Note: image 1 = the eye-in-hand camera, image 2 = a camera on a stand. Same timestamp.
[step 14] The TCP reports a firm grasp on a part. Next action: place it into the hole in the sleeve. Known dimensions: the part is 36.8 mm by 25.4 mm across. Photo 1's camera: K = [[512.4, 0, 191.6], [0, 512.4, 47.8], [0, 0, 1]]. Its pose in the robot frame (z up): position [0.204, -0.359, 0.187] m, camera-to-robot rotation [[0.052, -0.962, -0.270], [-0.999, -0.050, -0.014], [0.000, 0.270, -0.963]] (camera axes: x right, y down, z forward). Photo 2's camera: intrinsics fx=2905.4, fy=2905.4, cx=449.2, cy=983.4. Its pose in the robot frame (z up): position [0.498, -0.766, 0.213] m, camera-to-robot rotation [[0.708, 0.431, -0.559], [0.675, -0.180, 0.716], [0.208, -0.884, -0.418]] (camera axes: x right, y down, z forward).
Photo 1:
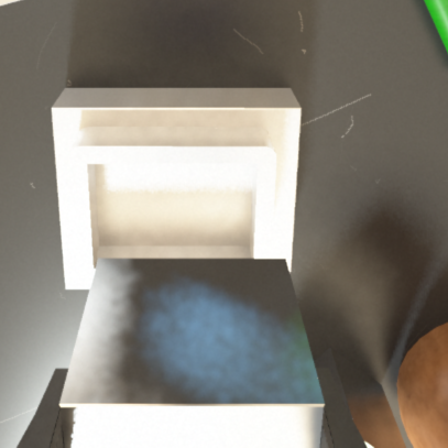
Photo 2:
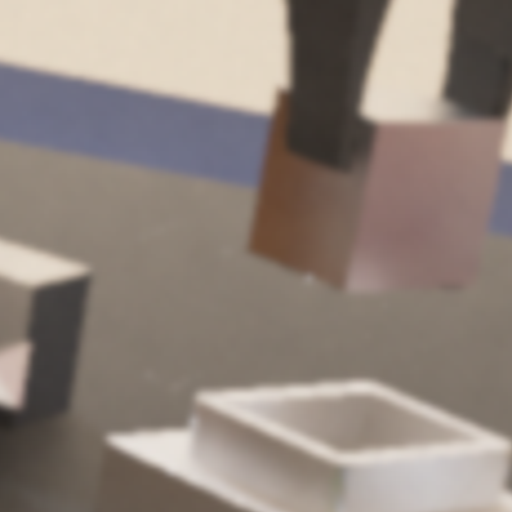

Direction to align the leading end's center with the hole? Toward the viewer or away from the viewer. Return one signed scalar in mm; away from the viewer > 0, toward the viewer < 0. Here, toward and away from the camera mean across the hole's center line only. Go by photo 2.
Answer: 2.5

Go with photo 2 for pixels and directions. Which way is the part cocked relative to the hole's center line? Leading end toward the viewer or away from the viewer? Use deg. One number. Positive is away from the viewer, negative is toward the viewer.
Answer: 0

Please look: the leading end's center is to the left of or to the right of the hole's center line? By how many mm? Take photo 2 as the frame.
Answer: Left, 4.7 mm

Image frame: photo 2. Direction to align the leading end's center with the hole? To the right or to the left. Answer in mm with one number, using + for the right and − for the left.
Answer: 4.7
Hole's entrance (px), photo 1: (172, 218)
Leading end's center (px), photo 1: (192, 310)
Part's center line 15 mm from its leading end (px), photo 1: (192, 376)
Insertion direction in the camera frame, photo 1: [0.00, -0.27, 0.96]
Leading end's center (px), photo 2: (361, 270)
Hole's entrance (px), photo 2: (357, 421)
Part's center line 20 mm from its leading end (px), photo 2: (382, 163)
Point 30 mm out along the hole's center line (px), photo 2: (388, 267)
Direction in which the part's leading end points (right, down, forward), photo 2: [-0.21, 0.88, 0.42]
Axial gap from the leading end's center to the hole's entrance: 28.9 mm
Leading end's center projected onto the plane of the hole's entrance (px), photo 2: (332, 419)
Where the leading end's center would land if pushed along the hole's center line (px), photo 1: (192, 224)
